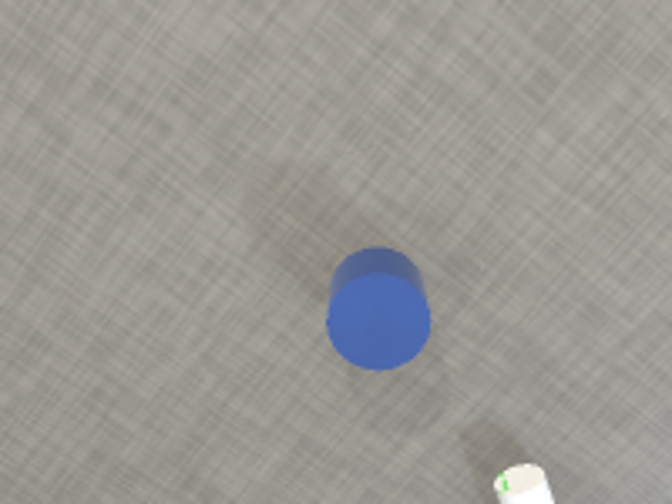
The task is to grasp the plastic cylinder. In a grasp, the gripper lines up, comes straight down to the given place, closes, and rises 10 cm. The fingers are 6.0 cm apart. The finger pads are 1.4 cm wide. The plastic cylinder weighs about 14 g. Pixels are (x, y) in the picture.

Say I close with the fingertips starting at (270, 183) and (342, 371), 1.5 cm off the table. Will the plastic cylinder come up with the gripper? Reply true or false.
false
